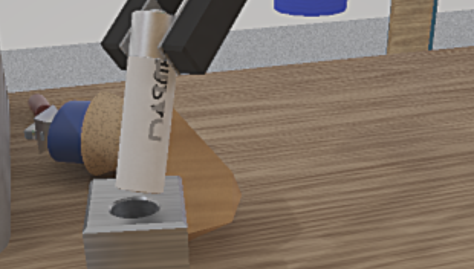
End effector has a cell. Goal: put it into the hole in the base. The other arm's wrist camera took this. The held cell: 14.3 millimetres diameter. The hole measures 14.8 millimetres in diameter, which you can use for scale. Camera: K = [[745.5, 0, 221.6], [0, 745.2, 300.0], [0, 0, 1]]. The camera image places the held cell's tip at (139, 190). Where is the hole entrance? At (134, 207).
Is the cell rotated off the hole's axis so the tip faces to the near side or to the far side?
near side

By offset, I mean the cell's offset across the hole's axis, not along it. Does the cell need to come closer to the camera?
No.

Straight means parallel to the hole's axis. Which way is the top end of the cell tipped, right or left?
It's tipped right.

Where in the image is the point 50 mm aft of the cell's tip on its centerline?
(157, 15)

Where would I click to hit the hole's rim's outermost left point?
(110, 209)

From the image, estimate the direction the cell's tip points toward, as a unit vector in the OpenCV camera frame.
[-0.13, 0.97, 0.20]

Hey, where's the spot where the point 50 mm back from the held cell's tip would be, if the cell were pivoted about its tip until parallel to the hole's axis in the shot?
(124, 14)

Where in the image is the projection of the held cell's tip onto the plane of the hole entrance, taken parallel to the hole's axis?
(140, 209)

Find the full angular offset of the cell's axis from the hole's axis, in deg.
21 deg
